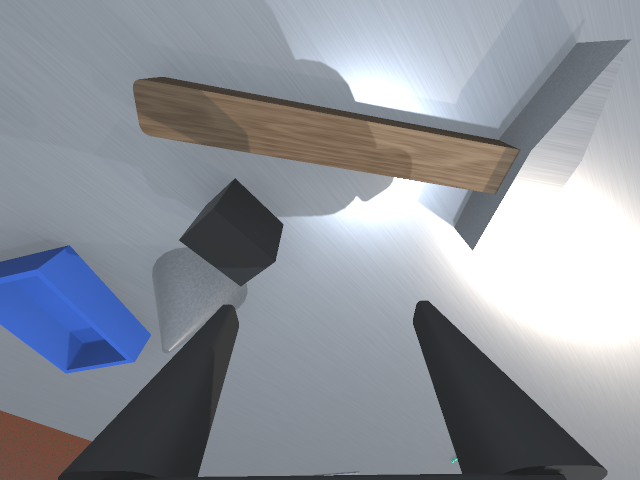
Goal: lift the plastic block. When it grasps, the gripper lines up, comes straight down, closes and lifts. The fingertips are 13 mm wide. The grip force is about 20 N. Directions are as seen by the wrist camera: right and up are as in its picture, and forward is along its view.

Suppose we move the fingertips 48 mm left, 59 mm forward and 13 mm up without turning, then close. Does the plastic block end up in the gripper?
No.
